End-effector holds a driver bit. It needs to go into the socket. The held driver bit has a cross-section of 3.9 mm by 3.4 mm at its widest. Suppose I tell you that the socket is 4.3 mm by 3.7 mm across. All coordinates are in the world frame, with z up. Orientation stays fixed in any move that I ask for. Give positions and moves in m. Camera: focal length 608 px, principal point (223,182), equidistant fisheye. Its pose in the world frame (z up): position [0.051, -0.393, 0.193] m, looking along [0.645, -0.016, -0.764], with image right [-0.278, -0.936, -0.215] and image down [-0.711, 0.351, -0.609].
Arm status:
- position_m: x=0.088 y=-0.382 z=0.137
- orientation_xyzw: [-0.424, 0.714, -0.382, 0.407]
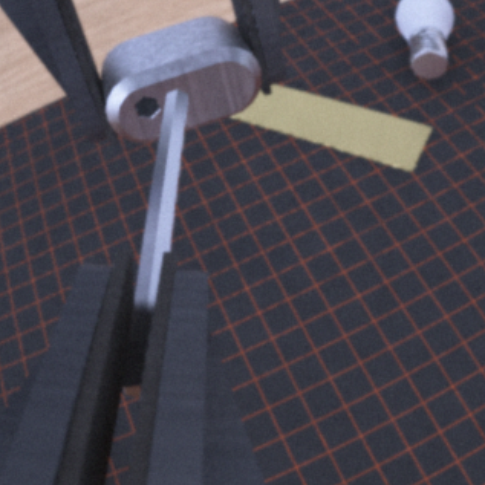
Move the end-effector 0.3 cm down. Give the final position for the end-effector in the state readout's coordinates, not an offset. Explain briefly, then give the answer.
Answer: Now at x=0.088 y=-0.382 z=0.137
Move by x=0.000 y=0.000 z=-0.003
x: 0.088 + 0.000 = 0.088
y: -0.382 + 0.000 = -0.382
z: 0.137 - 0.003 = 0.134
Final answer: x=0.088 y=-0.382 z=0.134
